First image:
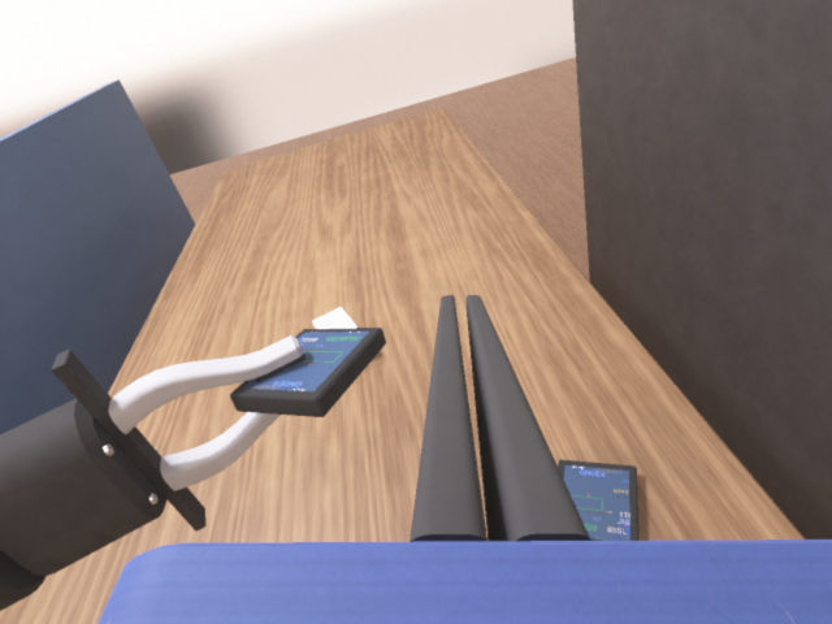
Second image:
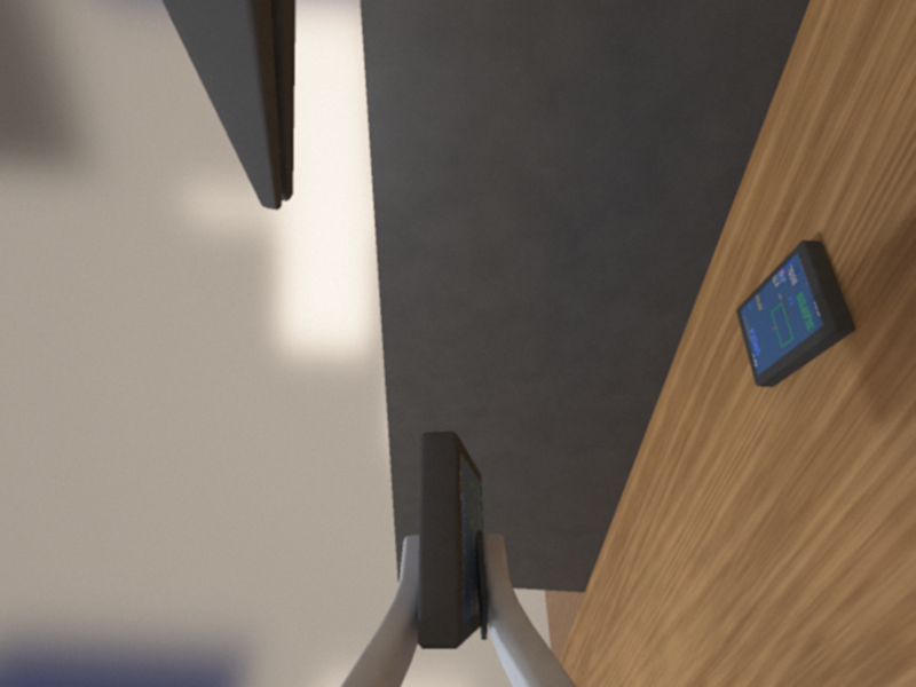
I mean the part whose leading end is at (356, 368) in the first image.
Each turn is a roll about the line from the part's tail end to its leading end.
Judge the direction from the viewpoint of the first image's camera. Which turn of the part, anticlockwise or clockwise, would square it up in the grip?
anticlockwise
